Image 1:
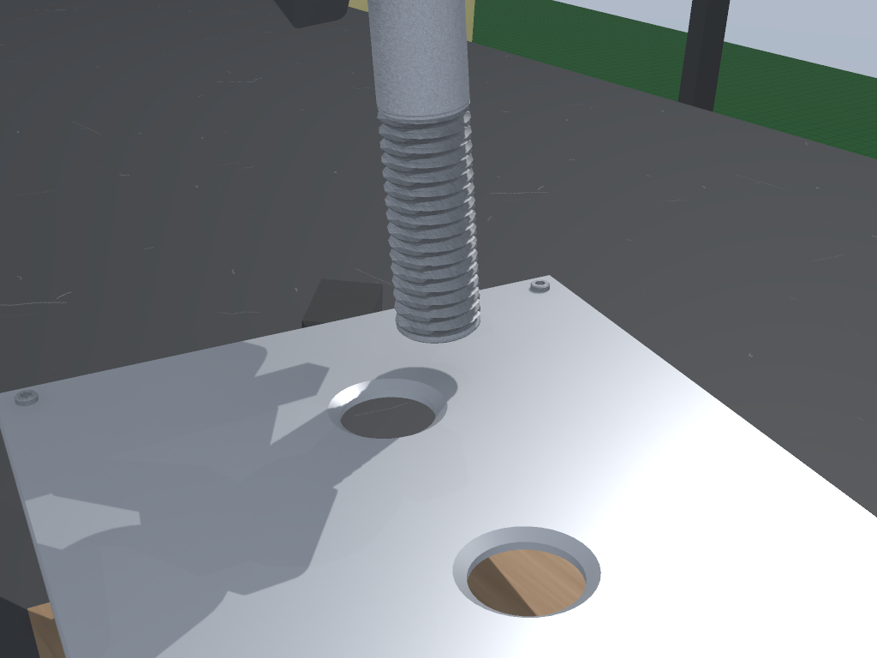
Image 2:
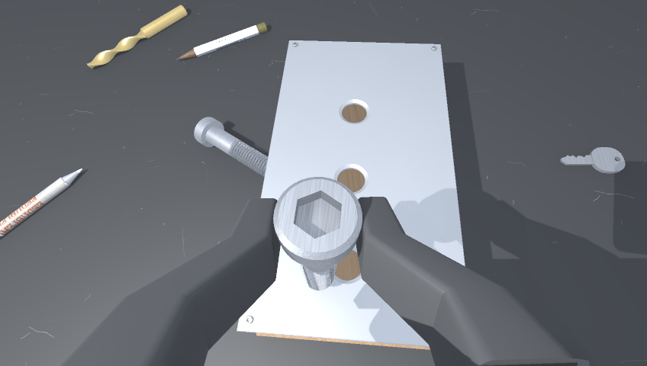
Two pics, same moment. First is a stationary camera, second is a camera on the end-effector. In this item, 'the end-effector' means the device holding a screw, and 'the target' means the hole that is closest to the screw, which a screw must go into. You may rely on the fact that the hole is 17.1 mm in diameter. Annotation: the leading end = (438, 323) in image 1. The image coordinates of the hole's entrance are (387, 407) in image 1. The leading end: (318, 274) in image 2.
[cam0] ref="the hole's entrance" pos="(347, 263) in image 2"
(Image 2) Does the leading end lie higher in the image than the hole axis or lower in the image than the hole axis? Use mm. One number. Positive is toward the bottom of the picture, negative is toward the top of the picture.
7.4

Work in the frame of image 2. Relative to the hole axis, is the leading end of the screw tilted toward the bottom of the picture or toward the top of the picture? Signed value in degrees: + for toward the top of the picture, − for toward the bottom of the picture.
-1

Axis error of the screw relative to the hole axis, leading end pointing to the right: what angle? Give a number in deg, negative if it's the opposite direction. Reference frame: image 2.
-3

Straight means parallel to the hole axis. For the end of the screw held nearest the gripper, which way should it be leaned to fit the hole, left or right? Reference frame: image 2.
left
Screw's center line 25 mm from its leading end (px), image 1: (429, 196)
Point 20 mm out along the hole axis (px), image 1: (382, 304)
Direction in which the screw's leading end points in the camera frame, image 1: [0.06, 0.87, 0.48]
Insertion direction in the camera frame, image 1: [0.02, 0.89, 0.45]
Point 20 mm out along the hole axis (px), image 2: (348, 254)
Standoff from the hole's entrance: 9.5 mm
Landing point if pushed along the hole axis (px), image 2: (319, 278)
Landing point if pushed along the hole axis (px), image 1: (439, 369)
